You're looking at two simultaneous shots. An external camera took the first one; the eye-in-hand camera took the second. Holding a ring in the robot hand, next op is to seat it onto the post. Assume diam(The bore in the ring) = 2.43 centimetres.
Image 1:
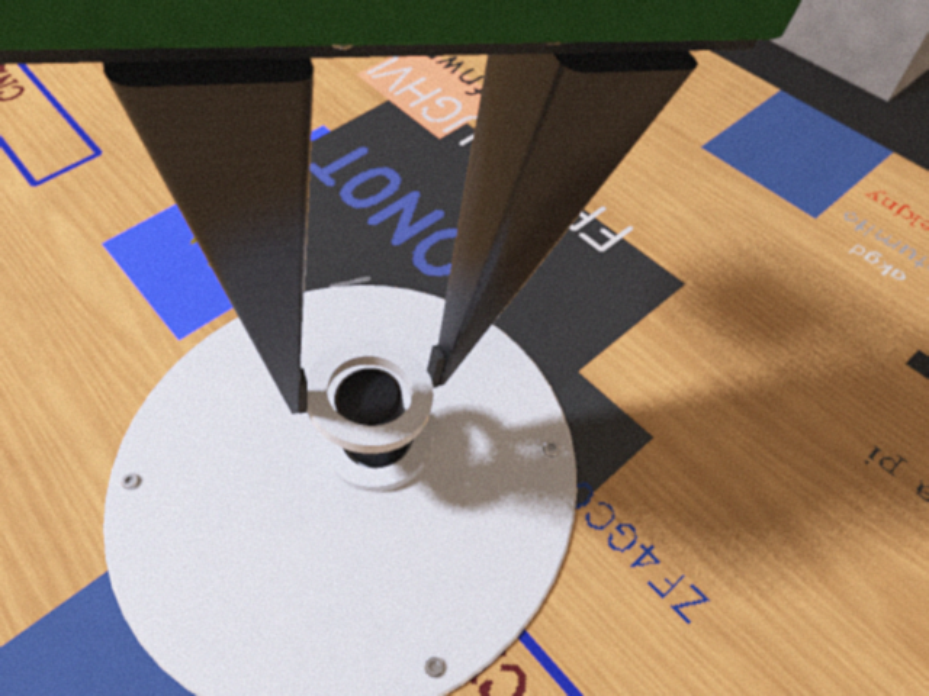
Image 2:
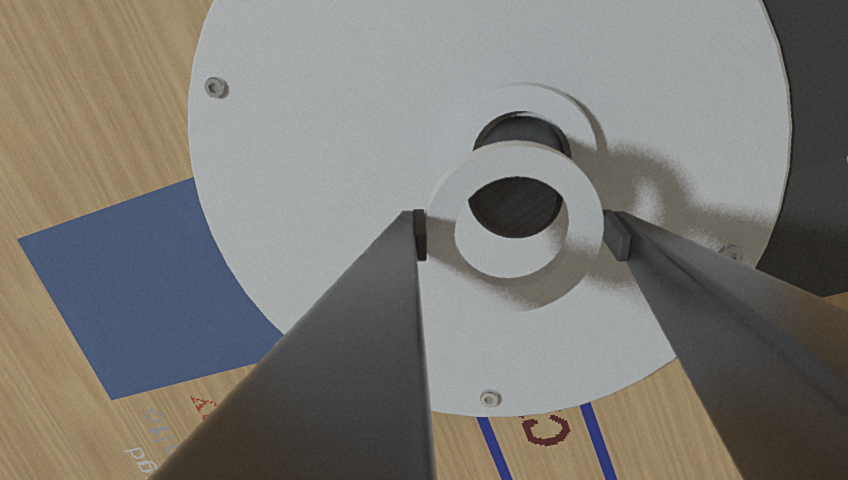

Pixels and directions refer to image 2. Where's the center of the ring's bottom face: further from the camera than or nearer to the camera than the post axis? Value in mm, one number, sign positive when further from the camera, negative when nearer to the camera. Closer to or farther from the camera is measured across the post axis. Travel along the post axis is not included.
+4.6
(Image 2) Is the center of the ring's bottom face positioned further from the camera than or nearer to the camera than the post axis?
Further
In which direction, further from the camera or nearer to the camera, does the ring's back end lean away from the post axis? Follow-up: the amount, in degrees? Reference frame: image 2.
Nearer, 2°
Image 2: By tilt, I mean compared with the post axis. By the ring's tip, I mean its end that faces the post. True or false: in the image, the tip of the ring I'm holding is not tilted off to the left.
False
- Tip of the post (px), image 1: (367, 393)
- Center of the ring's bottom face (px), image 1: (369, 398)
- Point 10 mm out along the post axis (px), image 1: (363, 376)
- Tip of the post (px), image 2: (514, 196)
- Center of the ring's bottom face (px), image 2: (511, 225)
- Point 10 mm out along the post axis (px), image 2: (511, 213)
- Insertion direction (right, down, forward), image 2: [0.18, -0.39, 0.90]
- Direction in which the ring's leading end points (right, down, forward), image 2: [-0.03, -0.38, 0.92]
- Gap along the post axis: 4.9 mm
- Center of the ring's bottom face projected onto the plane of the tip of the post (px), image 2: (512, 216)
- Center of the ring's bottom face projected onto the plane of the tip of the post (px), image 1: (371, 406)
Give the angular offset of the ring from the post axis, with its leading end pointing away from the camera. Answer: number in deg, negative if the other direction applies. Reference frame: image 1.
-2
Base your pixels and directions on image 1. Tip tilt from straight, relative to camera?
2° toward the camera.
